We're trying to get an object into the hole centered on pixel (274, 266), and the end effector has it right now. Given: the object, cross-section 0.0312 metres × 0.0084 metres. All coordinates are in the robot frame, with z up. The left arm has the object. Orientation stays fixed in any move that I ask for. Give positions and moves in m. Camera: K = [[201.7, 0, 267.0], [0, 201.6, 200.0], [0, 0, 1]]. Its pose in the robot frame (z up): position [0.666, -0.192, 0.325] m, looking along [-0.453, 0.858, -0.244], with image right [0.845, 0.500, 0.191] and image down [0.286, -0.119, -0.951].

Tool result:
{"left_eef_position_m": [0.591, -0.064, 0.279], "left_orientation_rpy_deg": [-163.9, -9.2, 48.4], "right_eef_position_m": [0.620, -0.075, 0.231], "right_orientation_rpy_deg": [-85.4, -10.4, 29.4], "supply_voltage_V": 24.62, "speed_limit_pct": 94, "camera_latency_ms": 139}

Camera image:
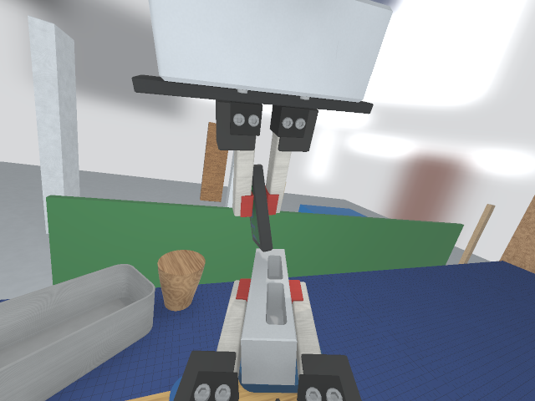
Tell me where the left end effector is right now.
[0.591, -0.064, 0.279]
